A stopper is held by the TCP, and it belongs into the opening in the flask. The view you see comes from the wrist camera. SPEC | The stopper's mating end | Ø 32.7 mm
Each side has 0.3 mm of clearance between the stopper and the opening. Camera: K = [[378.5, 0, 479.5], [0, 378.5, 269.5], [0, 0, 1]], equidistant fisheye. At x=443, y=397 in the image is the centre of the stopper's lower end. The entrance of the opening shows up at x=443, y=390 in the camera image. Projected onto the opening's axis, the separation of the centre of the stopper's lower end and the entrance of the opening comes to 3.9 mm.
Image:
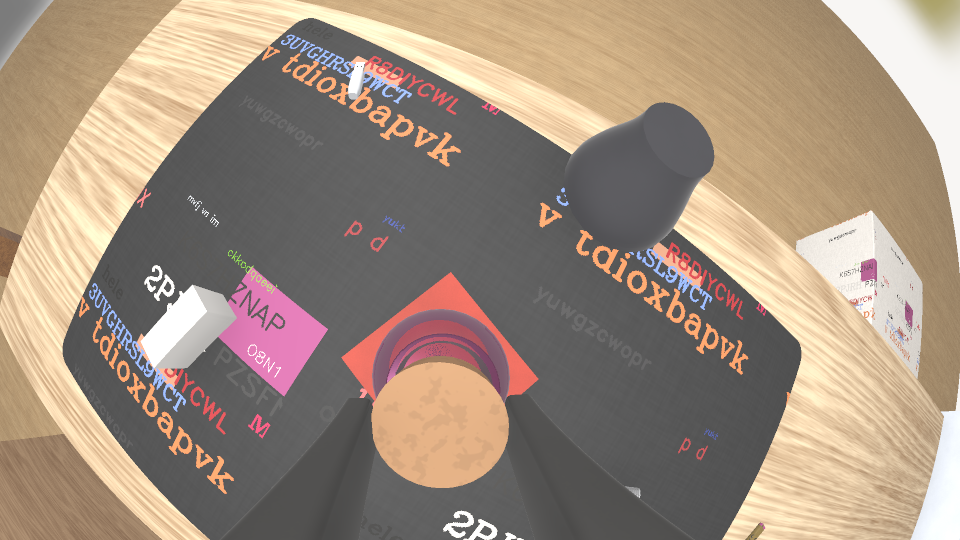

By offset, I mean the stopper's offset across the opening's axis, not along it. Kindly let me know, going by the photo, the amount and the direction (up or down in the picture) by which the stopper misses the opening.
Down, 1.9 mm
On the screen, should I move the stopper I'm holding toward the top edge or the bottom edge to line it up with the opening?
top
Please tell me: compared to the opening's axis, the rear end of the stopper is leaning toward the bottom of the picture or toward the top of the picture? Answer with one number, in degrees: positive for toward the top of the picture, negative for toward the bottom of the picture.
-10
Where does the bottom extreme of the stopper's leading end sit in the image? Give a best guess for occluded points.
x=443, y=434
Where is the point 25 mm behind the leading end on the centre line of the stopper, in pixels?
x=439, y=424
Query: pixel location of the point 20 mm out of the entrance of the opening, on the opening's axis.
x=444, y=397
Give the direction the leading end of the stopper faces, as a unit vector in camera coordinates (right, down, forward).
[-0.06, 0.05, 1.00]
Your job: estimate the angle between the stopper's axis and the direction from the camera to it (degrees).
17 deg
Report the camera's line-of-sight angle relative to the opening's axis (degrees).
6 deg
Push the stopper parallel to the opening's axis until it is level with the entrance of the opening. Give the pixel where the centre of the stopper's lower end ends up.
x=443, y=396
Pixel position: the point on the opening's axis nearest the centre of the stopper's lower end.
x=443, y=391
